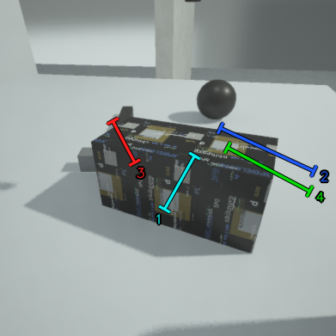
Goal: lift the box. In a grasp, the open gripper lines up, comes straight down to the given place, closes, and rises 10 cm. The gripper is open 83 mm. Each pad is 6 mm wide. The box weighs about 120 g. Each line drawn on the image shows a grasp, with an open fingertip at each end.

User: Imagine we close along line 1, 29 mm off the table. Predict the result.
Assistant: It's held firmly, and lifts cleanly.
